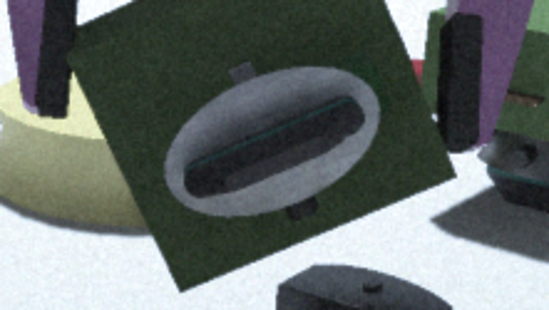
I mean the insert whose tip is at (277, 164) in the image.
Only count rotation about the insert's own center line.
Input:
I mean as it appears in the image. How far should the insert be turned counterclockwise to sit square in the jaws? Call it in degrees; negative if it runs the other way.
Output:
-29.6
